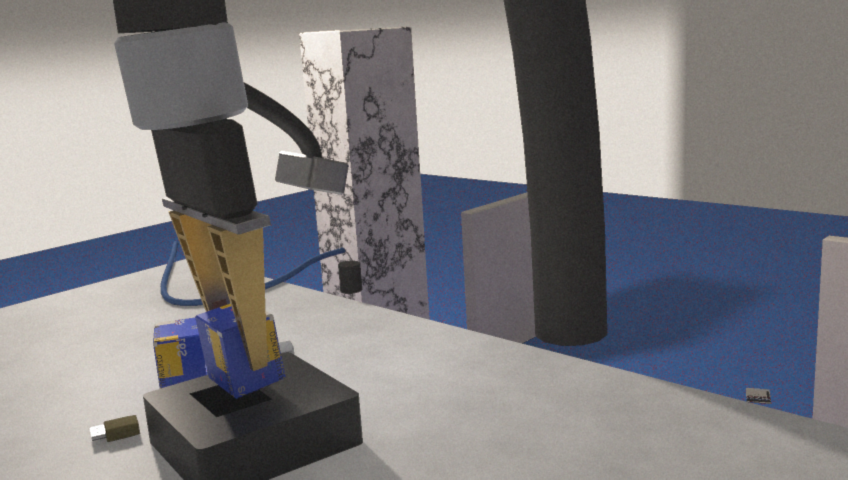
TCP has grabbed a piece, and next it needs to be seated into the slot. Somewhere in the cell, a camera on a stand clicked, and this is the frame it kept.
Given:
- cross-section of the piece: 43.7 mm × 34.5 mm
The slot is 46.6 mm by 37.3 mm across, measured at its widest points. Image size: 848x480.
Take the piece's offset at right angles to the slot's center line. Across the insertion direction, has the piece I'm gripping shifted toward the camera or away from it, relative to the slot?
It has shifted away from the camera.
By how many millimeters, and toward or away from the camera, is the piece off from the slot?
3 mm away from the camera.
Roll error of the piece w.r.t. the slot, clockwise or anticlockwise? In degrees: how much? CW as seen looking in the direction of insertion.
0°
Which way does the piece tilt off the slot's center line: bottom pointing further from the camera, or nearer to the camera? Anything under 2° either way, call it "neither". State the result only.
neither
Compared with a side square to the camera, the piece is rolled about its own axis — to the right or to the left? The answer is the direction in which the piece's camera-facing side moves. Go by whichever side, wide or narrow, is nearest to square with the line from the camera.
right
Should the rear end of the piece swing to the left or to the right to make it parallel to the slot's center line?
right
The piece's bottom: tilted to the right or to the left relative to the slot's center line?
right
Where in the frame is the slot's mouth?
[230, 396]
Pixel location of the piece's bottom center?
[246, 379]
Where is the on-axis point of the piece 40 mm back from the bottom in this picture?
[234, 321]
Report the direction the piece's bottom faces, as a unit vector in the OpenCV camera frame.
[0.13, 0.95, 0.28]
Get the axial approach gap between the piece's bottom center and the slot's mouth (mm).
9 mm
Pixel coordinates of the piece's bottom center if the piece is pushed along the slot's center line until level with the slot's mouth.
[248, 391]
